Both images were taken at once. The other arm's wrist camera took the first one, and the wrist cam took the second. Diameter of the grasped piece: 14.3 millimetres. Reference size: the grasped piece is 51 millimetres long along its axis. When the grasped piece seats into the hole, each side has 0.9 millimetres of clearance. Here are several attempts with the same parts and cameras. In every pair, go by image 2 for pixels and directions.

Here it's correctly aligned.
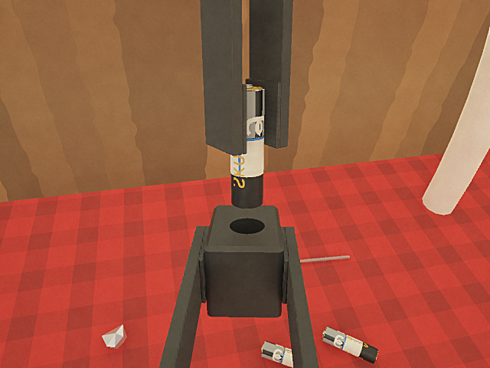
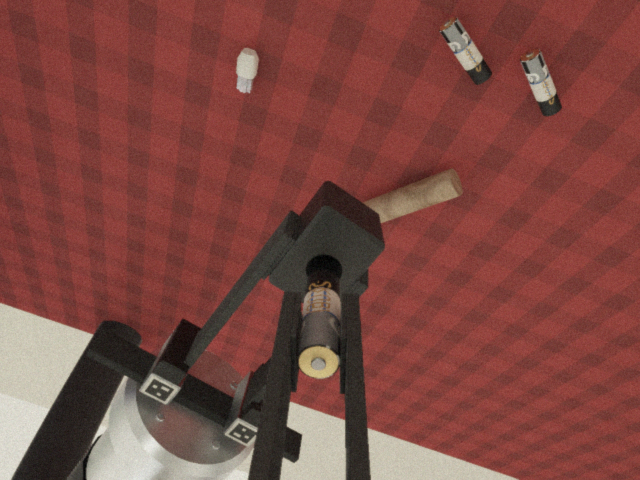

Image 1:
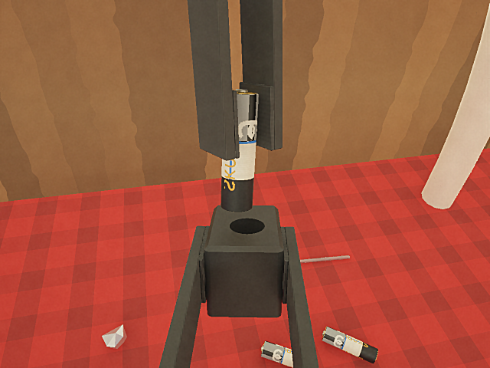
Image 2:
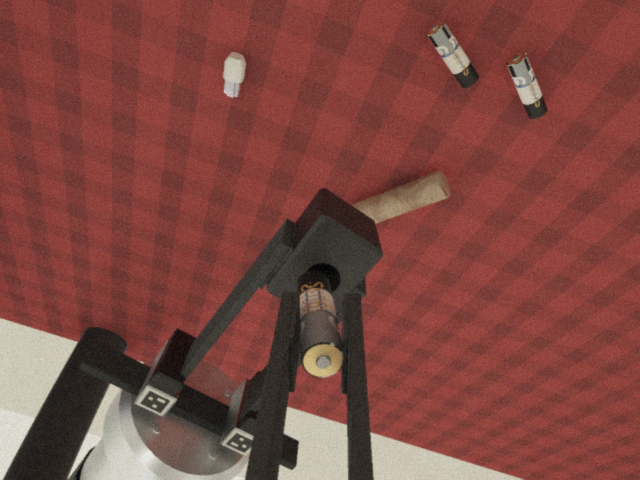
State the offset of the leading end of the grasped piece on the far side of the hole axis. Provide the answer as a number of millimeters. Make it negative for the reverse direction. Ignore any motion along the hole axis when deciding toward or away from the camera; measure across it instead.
-2.5
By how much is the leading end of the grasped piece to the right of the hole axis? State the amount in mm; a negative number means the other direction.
-4.1
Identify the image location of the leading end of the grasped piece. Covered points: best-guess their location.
x=312, y=285
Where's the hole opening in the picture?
x=322, y=279

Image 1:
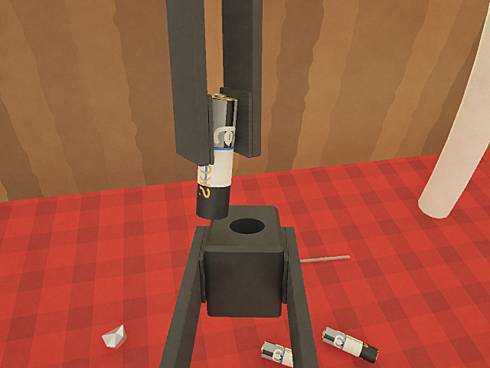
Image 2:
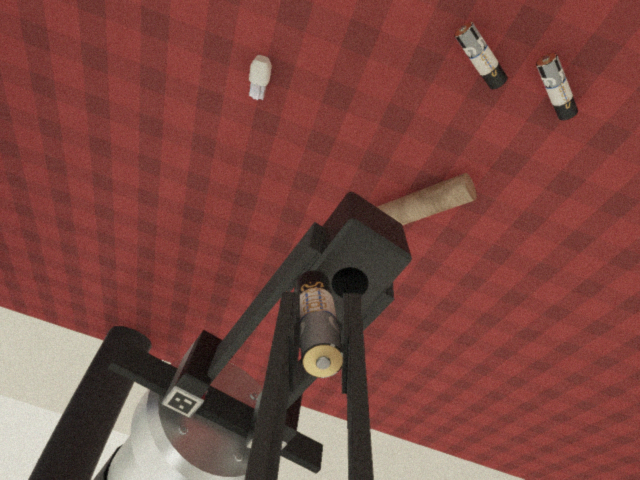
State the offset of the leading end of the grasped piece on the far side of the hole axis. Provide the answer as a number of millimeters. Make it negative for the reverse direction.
-3.6
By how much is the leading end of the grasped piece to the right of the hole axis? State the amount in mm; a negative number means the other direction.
-15.9
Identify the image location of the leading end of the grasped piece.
x=312, y=284
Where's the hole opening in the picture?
x=350, y=283

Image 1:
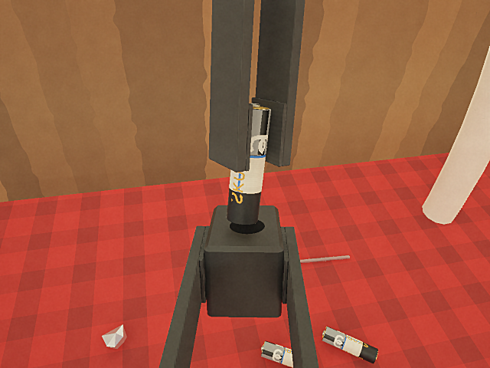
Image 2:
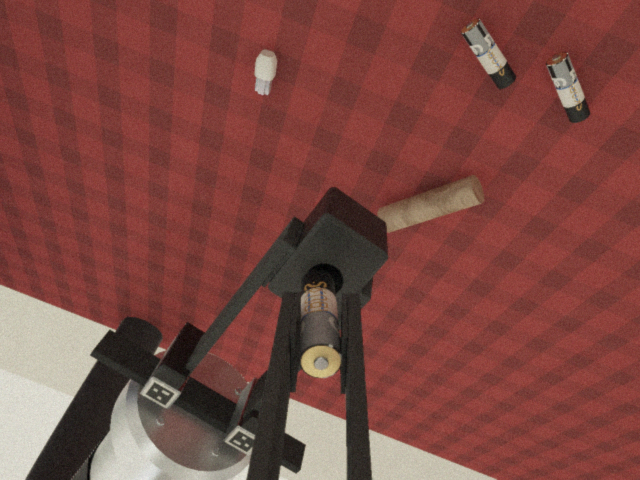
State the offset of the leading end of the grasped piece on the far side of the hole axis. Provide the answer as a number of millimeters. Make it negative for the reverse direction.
+0.5
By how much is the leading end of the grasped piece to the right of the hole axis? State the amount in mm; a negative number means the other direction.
-2.7
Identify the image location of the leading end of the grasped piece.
x=317, y=284
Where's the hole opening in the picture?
x=324, y=280
